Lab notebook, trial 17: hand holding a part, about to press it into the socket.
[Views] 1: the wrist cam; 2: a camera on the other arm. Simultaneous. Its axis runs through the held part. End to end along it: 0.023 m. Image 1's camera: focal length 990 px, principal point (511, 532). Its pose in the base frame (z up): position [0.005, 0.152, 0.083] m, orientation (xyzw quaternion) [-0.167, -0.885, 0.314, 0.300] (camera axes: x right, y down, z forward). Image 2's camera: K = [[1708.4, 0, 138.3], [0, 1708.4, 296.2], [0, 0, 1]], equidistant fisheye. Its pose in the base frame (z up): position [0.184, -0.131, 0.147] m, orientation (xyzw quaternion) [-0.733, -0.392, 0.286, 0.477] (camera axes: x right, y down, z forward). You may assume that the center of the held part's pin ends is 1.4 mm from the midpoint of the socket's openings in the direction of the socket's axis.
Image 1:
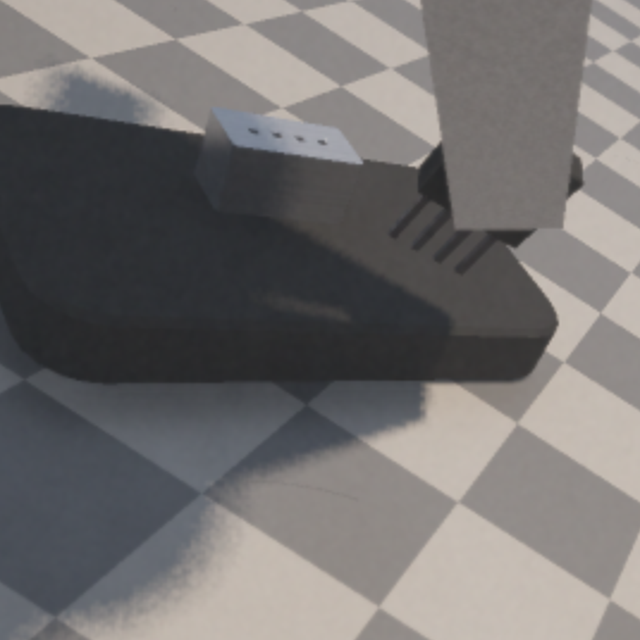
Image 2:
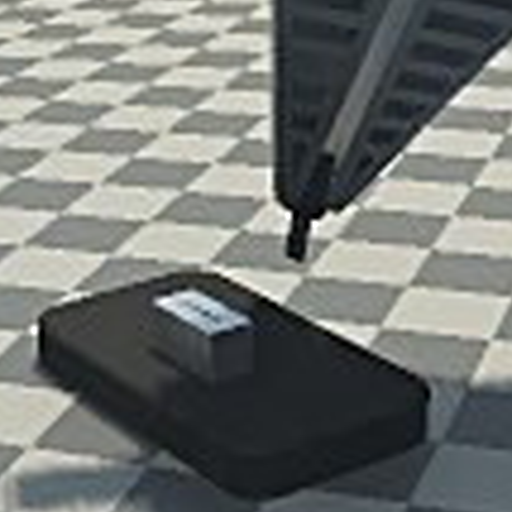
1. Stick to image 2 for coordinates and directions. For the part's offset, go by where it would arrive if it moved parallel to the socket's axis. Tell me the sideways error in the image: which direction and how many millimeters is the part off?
Right, 18.3 mm

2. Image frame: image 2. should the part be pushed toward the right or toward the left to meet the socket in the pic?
toward the left

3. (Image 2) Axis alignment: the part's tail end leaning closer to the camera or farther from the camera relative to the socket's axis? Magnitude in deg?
Farther, 14.7°

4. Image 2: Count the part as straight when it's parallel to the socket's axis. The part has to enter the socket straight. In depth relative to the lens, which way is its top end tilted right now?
Away from the lens

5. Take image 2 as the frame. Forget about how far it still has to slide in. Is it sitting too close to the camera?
No

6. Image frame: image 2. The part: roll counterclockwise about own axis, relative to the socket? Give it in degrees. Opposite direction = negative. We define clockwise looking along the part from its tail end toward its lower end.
-23.1

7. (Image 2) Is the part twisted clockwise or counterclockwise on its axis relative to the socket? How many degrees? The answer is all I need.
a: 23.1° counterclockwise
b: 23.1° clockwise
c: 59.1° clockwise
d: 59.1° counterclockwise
b

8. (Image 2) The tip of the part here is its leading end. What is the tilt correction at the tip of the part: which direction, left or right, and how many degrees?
Right, 12.0°

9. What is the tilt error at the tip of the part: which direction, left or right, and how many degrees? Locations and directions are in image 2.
Left, 12.0°
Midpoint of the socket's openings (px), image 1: (289, 136)
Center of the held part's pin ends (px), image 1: (426, 253)
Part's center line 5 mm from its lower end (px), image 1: (448, 230)
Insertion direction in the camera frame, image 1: [-0.43, 0.66, 0.62]
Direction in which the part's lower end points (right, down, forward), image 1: [-0.62, 0.40, 0.68]
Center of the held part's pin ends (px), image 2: (293, 259)
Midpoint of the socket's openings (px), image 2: (201, 311)
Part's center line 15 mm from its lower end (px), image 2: (307, 186)
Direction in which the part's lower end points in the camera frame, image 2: [-0.18, 0.97, 0.14]
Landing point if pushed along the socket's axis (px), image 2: (293, 266)
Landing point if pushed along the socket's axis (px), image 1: (421, 262)
